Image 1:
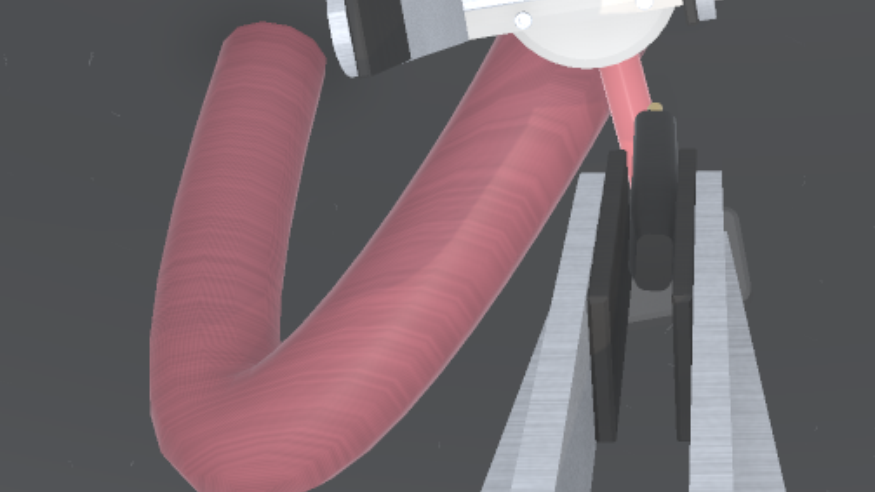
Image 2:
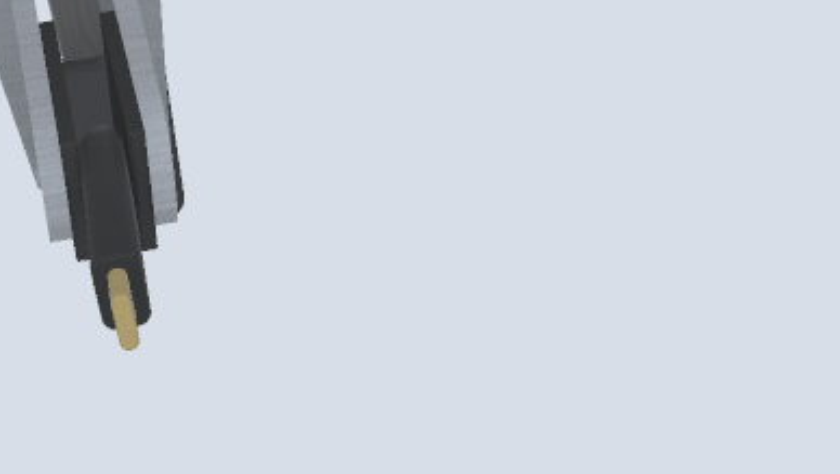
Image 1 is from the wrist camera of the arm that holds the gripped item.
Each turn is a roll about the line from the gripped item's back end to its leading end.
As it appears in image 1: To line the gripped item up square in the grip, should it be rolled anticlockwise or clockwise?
Anticlockwise

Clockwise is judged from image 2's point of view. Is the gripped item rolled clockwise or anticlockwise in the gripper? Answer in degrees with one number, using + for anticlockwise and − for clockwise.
4

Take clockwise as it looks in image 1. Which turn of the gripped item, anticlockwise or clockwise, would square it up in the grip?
Anticlockwise

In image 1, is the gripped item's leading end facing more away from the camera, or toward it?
Away

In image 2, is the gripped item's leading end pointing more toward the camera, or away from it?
Toward
